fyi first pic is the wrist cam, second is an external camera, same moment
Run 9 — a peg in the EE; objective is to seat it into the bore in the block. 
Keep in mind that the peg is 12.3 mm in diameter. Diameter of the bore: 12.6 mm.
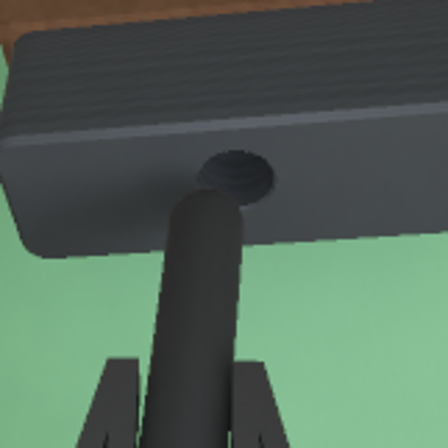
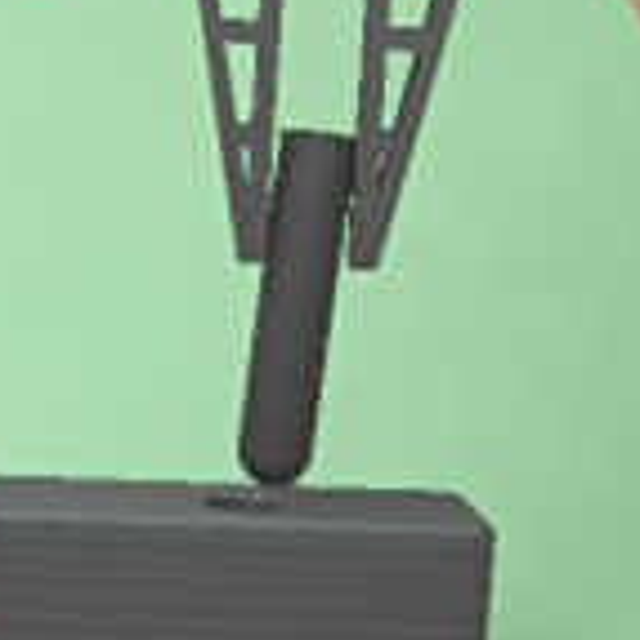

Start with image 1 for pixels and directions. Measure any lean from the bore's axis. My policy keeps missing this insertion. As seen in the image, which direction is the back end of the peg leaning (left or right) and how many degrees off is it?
Left, 4 degrees

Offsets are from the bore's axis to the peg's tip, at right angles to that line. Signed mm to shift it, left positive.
-4.4 mm

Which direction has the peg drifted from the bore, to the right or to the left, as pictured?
It has drifted to the left.

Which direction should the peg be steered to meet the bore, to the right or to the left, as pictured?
It should be steered to the right.

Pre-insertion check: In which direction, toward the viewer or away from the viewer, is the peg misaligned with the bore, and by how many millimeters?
Away from the viewer, 1.5 mm

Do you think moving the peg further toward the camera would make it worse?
No
